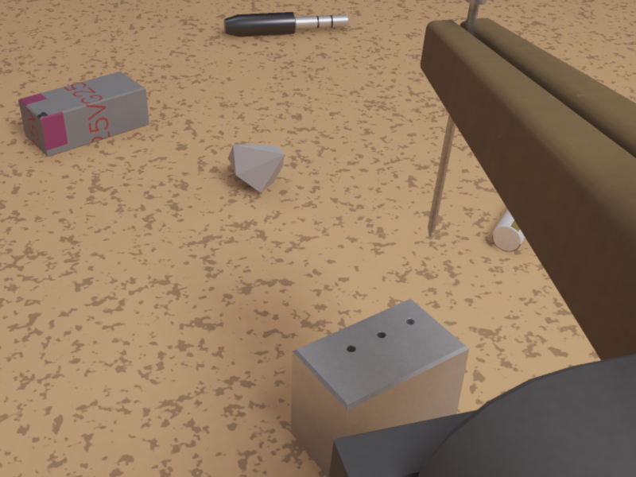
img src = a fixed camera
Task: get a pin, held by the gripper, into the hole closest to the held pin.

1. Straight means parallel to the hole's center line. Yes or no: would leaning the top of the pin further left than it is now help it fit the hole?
yes

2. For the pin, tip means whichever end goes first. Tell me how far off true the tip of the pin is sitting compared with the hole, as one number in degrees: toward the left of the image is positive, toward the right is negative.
2°

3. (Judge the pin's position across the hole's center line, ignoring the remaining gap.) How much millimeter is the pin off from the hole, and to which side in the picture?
1.9 mm to the right

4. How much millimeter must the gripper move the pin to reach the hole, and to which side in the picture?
1.9 mm to the left

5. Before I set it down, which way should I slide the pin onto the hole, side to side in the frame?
Left
